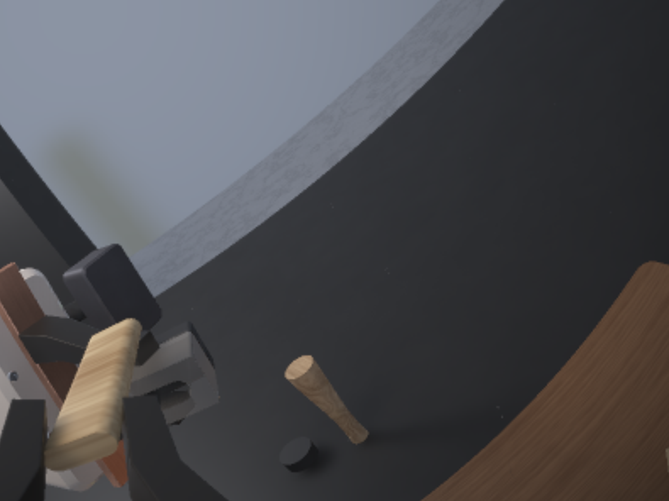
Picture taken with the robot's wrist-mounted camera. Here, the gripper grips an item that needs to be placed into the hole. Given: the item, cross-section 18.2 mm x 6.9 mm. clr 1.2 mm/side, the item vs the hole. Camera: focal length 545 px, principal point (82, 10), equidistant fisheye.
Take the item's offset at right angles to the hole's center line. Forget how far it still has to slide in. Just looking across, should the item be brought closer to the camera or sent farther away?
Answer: farther away
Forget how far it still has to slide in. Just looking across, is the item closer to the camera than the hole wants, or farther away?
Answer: closer
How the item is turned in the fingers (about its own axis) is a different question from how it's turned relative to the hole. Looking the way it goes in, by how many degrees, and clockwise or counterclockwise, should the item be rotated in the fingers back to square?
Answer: It should be rotated 30.0° clockwise back to square.
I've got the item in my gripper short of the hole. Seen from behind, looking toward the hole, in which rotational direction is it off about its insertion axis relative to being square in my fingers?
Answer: Counter-clockwise
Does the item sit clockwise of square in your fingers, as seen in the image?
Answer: No
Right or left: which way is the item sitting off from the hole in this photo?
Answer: left
